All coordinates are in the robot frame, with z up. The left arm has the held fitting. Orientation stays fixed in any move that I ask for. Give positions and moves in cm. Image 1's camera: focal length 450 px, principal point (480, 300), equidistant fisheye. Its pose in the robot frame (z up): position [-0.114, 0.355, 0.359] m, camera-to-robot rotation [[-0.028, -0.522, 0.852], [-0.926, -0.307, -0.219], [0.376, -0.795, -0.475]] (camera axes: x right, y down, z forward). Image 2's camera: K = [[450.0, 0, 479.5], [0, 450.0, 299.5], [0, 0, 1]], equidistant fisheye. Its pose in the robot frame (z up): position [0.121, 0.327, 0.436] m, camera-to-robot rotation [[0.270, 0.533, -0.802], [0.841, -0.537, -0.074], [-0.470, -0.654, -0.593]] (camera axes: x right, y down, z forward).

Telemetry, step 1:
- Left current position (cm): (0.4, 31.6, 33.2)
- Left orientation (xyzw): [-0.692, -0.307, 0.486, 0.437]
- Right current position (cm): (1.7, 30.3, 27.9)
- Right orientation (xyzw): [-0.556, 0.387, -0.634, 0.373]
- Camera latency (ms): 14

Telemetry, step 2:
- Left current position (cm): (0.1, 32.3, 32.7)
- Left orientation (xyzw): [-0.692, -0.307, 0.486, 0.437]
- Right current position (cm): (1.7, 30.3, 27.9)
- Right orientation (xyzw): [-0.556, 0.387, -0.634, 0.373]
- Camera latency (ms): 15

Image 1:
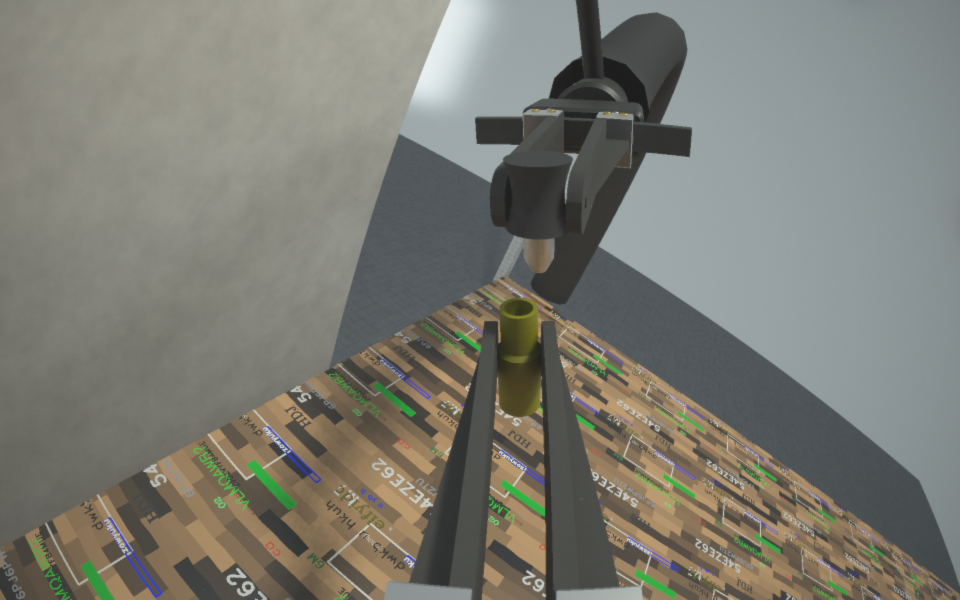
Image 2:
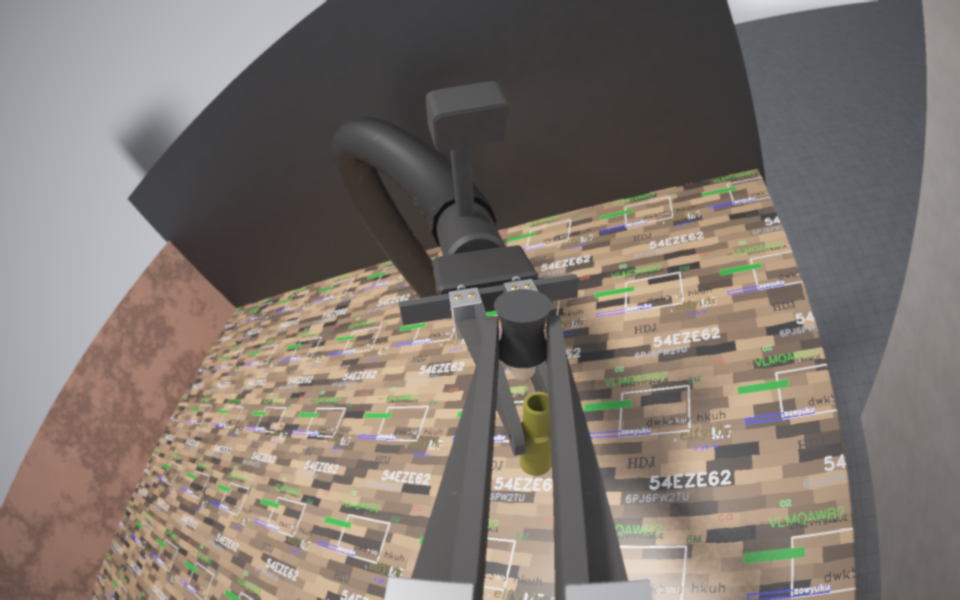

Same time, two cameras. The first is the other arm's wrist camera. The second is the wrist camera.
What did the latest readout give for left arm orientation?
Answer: [-0.692, -0.307, 0.486, 0.437]
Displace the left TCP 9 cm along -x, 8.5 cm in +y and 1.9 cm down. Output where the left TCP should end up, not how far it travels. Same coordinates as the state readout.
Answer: (-8.9, 40.8, 30.8)
